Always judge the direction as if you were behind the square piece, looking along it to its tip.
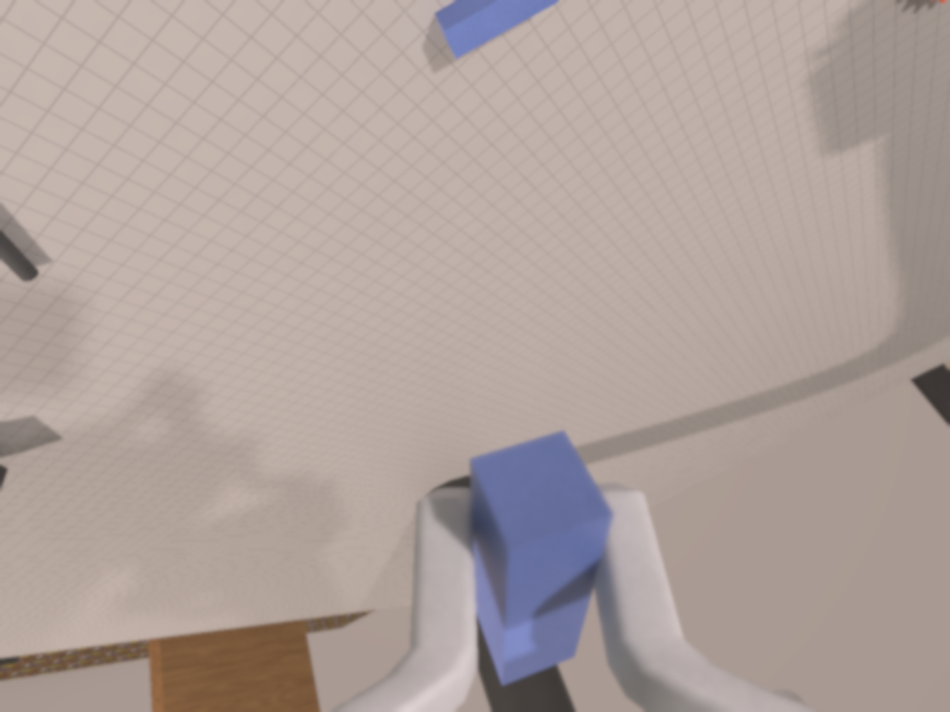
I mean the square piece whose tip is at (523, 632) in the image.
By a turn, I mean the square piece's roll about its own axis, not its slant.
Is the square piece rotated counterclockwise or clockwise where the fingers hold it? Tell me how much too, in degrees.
17.9° counterclockwise
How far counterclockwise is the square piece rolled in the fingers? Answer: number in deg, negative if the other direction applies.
17.9
